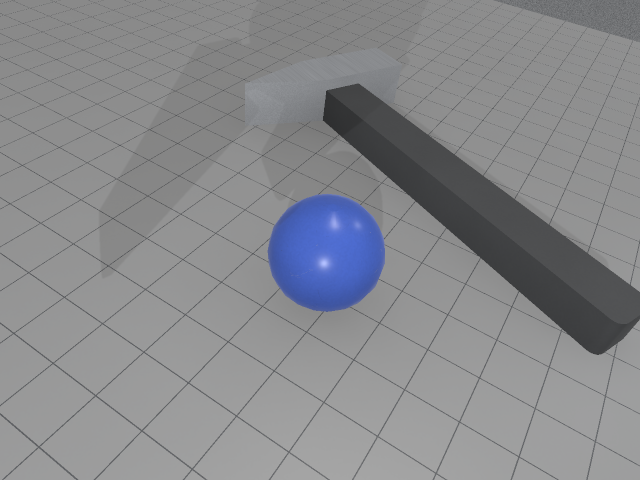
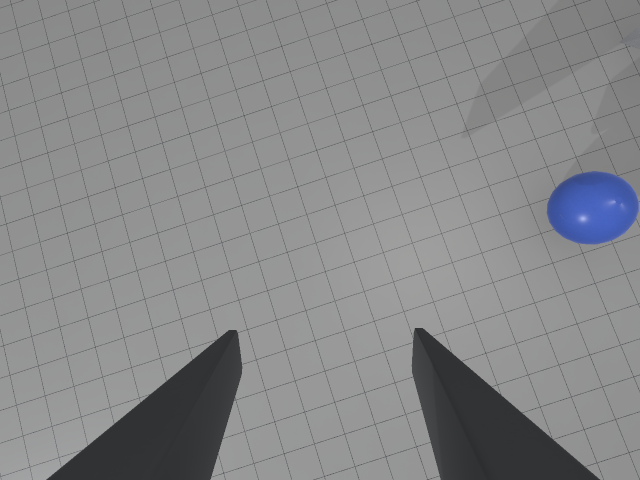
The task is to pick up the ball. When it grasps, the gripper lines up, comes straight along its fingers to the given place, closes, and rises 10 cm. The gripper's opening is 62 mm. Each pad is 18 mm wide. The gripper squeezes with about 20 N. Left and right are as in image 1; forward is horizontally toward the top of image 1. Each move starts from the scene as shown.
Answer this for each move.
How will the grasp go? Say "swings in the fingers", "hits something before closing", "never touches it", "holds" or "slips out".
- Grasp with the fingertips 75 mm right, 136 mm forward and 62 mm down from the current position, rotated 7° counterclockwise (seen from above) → holds
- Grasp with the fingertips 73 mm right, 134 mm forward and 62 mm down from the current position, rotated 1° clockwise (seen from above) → holds
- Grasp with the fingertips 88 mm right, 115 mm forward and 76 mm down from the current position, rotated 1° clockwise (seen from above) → never touches it
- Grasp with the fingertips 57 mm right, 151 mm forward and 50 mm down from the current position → slips out
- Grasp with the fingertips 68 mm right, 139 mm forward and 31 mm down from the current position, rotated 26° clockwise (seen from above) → never touches it
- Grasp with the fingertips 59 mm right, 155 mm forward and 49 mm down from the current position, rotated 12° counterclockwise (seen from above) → slips out
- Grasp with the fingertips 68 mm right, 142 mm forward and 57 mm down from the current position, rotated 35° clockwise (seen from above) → holds
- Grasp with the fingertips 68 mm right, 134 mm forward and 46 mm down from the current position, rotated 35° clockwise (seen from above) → slips out
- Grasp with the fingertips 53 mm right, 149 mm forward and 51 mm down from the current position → slips out
